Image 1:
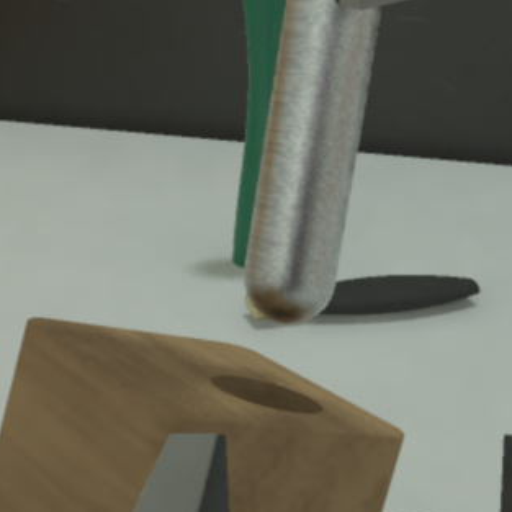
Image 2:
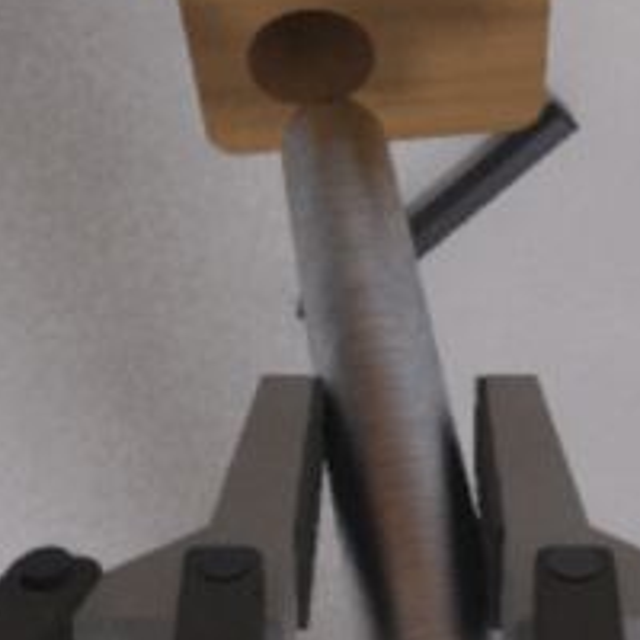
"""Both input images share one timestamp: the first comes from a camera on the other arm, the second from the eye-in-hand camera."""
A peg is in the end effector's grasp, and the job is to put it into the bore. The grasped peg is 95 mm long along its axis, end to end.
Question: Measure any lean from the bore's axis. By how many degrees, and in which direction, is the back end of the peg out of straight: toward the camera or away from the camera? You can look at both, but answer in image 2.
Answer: 4.6°, toward the camera
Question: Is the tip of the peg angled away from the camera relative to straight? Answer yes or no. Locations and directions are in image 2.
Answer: yes
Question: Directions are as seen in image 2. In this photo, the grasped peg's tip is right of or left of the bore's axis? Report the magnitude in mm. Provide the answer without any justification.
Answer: Right, 1.8 mm
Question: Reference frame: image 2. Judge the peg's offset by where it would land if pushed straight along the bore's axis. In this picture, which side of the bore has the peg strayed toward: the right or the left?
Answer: It has strayed toward the right.
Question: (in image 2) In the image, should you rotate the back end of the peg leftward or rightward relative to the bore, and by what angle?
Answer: Leftward, 4.1°
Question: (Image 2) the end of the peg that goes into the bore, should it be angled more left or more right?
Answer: right
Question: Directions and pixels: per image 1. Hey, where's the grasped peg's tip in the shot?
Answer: [282, 322]
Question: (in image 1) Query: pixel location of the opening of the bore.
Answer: [266, 393]
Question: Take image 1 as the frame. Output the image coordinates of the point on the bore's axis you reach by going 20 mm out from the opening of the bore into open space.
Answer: [299, 277]
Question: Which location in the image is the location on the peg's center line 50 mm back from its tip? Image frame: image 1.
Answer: [332, 15]
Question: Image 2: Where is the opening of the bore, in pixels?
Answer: [311, 59]
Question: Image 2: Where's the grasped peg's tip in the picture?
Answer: [328, 117]
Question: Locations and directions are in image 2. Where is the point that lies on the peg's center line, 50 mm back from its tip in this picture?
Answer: [379, 385]
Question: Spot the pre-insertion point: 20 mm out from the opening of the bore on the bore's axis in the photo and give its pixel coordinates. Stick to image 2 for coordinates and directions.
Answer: [317, 155]
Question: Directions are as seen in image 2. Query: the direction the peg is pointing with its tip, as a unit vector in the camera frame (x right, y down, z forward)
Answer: [-0.16, -0.70, 0.70]
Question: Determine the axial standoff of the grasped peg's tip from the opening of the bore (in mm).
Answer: 11.9 mm
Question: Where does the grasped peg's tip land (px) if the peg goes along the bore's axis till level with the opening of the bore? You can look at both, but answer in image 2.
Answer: [324, 61]
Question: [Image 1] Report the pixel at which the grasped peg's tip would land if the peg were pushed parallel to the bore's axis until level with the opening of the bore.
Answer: [263, 390]
